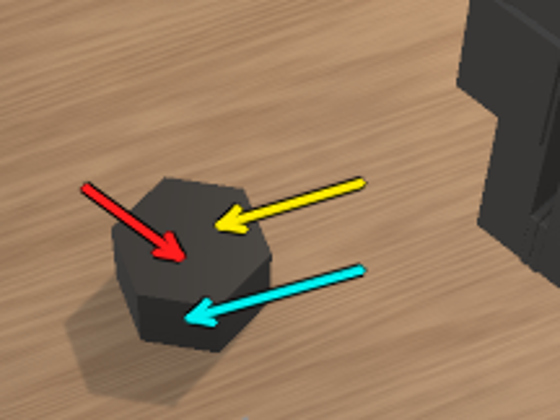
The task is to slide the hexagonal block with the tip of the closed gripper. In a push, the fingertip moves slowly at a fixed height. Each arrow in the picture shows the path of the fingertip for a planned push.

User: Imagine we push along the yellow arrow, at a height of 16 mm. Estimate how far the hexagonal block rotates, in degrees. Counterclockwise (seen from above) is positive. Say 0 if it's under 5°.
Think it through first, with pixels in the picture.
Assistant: The push goes from (360, 183) to (220, 225).
In the picture, it goes mostly left.
The center of mass is at (192, 265).
The push's line passes above the center of mass.
Pushing left, above the center of mass, turns it counterclockwise.
Answer: 21
